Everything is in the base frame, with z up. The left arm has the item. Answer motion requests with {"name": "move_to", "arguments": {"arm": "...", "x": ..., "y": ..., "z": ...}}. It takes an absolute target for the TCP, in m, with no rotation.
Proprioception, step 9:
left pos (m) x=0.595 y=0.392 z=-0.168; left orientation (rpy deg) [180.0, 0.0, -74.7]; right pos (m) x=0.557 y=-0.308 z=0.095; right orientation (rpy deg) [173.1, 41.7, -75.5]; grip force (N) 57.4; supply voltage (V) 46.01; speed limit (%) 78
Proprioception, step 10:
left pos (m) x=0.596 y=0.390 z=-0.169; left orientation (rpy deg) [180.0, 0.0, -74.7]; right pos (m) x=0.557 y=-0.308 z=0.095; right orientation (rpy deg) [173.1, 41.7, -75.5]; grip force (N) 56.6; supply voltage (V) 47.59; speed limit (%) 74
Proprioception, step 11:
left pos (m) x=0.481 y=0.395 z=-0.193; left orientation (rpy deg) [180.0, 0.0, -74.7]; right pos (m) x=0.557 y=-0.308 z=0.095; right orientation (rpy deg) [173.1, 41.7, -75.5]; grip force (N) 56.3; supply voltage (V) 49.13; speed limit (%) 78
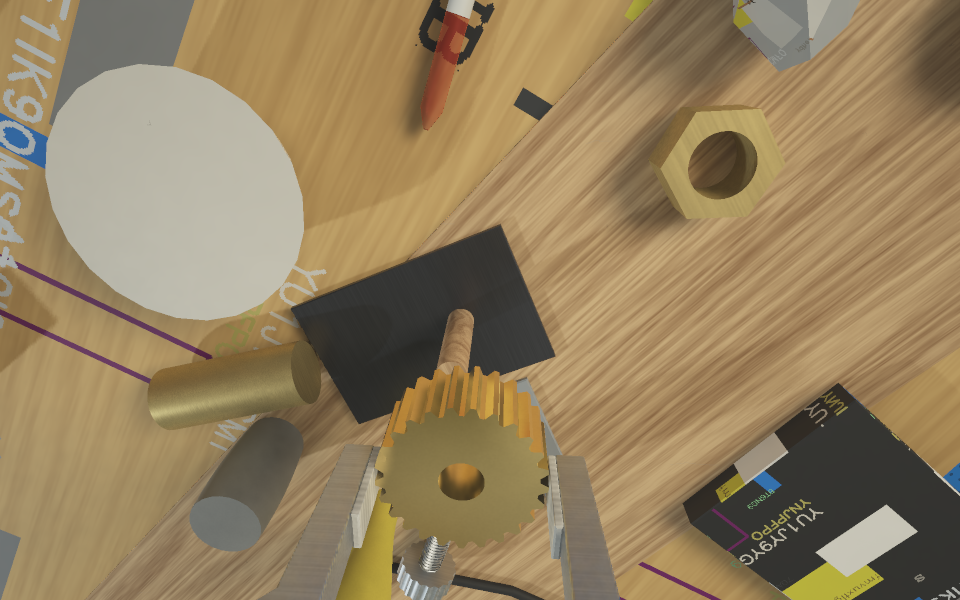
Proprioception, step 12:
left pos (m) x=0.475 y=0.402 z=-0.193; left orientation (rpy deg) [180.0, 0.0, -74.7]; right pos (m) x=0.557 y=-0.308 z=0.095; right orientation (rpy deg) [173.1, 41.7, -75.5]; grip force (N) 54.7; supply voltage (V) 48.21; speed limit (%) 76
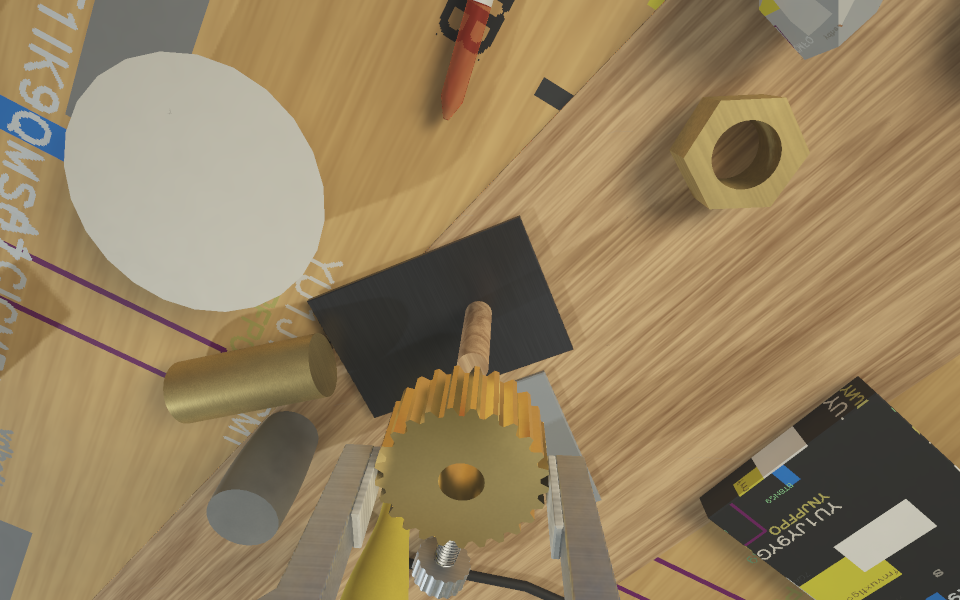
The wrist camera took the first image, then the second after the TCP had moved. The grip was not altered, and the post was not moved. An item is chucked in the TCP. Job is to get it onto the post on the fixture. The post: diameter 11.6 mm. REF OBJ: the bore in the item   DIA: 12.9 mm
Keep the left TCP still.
{"name": "move_to", "arguments": {"arm": "left", "x": 0.475, "y": 0.402, "z": -0.193}}
